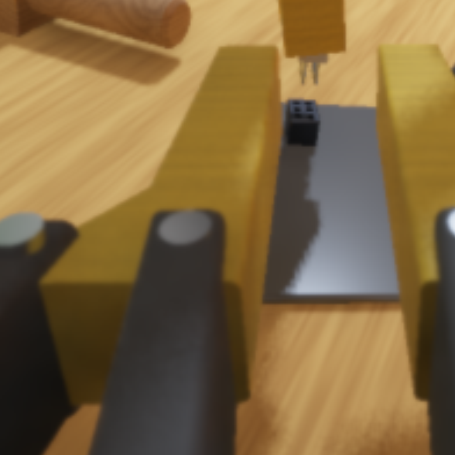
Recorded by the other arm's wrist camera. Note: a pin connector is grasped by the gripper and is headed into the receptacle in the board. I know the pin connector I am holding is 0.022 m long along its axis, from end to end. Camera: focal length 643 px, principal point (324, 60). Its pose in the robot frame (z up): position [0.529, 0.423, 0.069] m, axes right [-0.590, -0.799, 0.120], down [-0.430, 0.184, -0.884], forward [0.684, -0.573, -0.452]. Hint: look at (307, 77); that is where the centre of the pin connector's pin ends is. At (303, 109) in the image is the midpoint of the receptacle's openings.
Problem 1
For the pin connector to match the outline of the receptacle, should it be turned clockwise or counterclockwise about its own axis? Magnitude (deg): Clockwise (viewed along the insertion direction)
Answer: Can't tell exactly from this view: probably between 10° clockwise and 26° counterclockwise. I'd look again from closer, or from another side.
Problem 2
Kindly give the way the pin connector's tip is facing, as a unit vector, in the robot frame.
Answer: [0.00, 0.00, -1.00]
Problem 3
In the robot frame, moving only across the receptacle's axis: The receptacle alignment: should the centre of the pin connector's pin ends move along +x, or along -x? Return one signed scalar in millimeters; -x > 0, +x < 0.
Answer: 0
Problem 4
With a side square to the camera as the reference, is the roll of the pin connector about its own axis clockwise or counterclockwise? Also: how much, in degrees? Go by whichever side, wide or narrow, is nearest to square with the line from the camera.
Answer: Unclear from this view: somewhere between 8° clockwise and 28° counterclockwise. A closer look or another angle would help.
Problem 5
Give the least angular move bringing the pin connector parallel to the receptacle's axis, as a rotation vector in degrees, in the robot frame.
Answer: [0, 0, 0]
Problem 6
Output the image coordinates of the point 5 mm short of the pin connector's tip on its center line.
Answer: (309, 62)
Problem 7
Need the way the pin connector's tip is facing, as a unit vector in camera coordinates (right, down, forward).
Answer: [-0.12, 0.88, 0.45]
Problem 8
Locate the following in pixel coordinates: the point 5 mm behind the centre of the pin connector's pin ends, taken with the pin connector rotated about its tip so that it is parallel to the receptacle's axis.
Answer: (309, 62)
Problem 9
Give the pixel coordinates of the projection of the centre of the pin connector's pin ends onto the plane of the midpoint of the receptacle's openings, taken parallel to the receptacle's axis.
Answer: (303, 109)
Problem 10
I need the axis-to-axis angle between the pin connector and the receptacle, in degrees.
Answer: 0
